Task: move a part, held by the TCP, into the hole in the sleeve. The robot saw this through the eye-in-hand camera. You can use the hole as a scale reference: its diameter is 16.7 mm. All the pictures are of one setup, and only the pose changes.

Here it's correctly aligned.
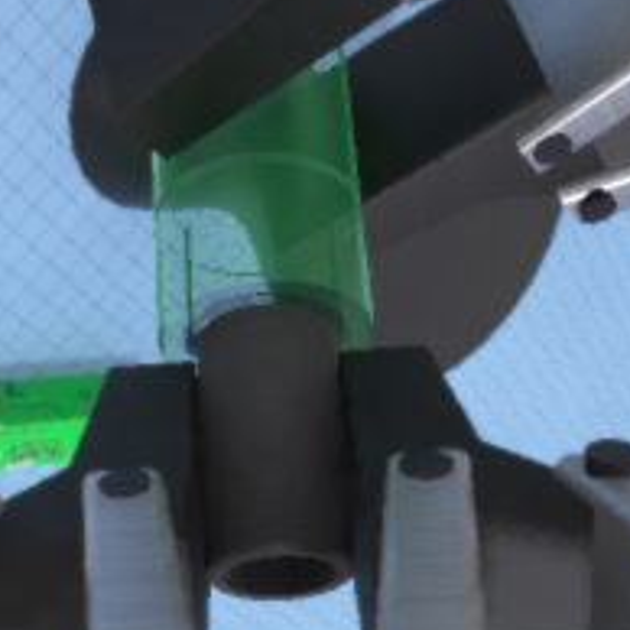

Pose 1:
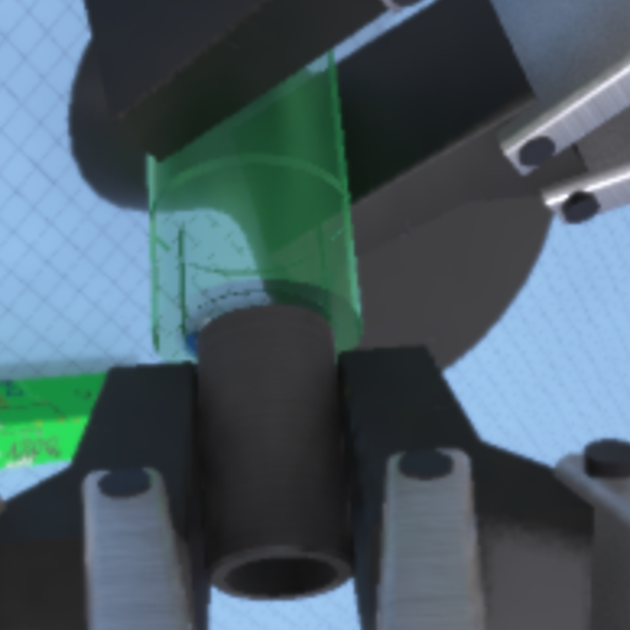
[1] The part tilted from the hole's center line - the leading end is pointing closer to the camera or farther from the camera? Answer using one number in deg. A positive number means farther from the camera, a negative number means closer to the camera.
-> 0
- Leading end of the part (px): x=264, y=340
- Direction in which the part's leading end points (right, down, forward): [-0.02, -0.89, 0.46]

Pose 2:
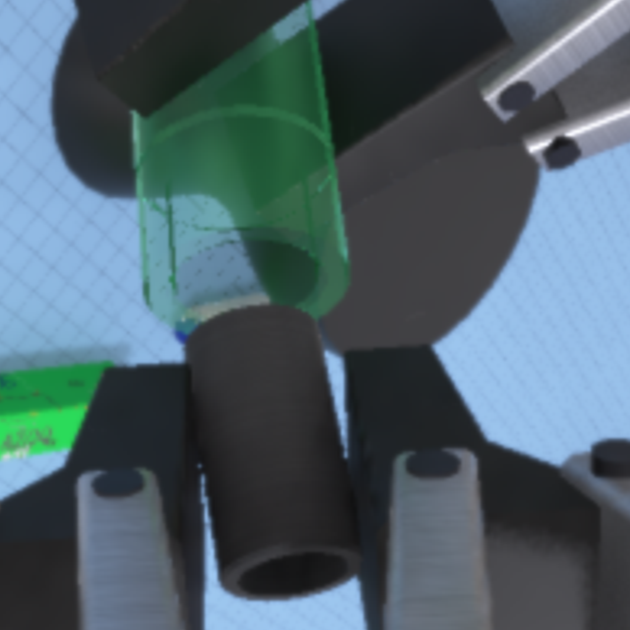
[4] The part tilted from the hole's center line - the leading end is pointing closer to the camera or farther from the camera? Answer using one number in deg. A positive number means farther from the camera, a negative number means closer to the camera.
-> 0
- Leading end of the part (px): x=251, y=342
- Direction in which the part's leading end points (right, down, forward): [-0.12, -0.87, 0.47]

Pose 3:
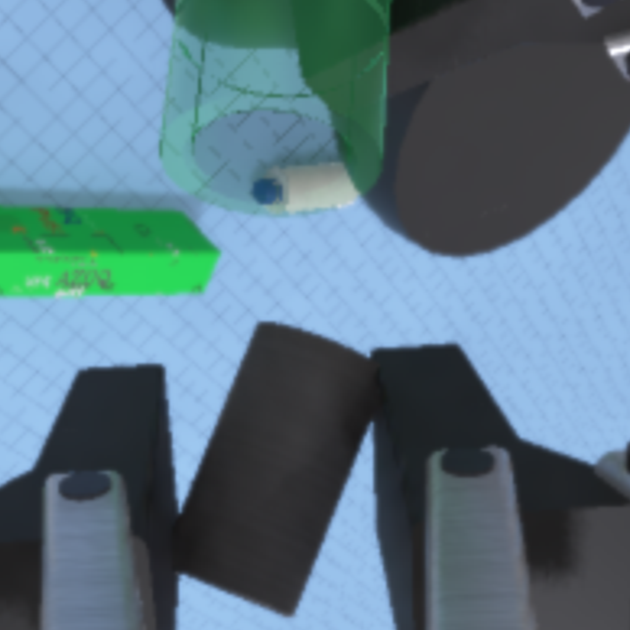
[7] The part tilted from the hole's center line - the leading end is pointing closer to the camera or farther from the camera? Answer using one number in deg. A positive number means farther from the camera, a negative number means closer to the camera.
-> -14
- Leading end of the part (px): x=322, y=350
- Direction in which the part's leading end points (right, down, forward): [0.38, -0.92, 0.10]

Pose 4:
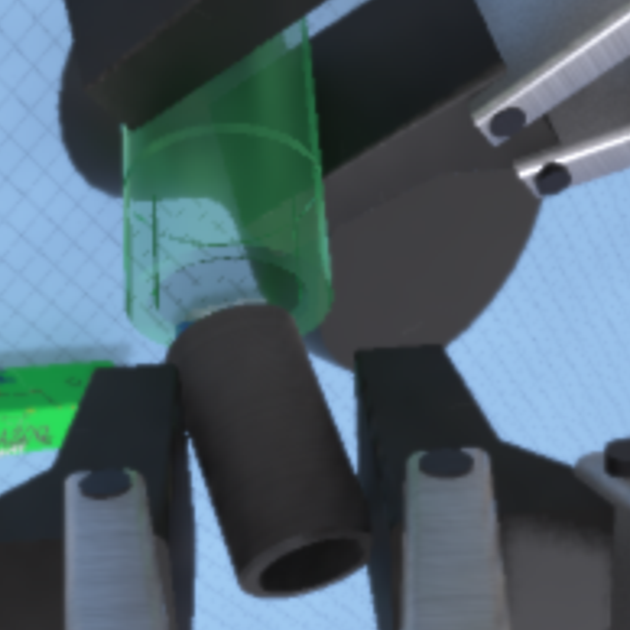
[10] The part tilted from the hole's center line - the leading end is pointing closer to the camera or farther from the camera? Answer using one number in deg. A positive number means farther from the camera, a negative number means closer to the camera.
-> 2
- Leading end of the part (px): x=230, y=345
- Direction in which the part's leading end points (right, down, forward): [-0.27, -0.83, 0.49]

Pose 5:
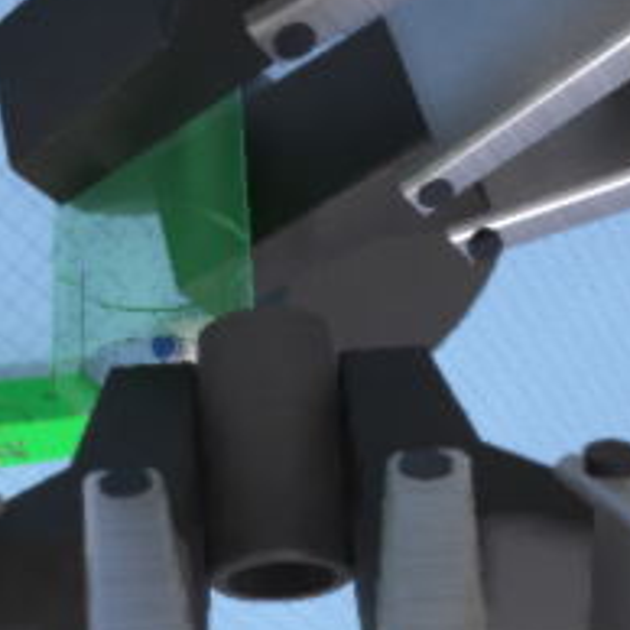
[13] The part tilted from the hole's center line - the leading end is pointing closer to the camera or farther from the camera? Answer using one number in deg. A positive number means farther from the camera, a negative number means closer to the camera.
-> -1
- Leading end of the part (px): x=265, y=340
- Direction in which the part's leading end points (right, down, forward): [-0.02, -0.90, 0.43]

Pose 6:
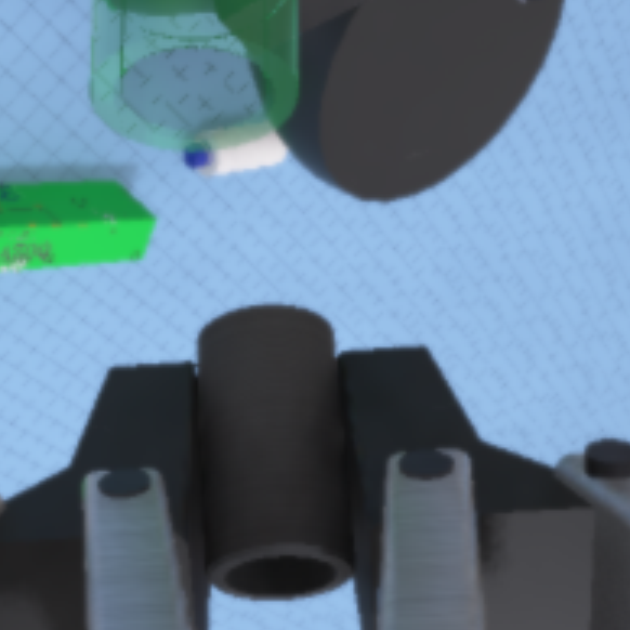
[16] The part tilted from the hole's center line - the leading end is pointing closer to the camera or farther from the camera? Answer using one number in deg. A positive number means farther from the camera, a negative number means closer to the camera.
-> 7
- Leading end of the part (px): x=265, y=340
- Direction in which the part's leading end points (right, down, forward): [-0.02, -0.89, 0.46]

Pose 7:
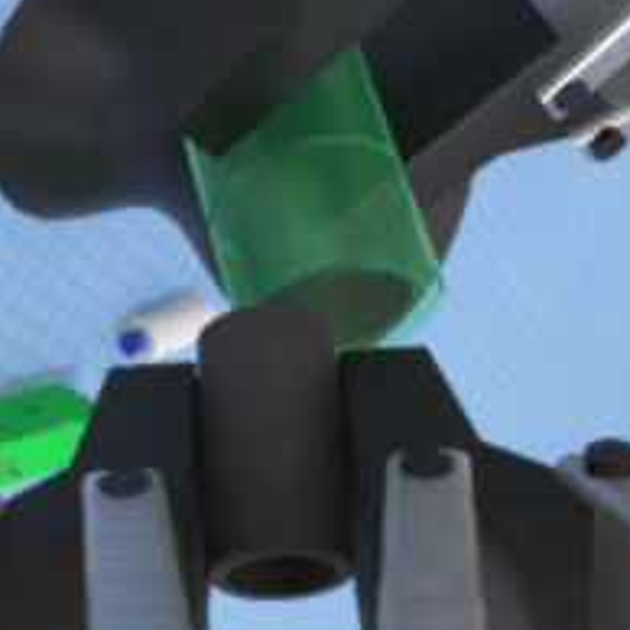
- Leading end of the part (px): x=265, y=340
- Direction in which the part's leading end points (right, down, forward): [-0.02, -0.89, 0.46]
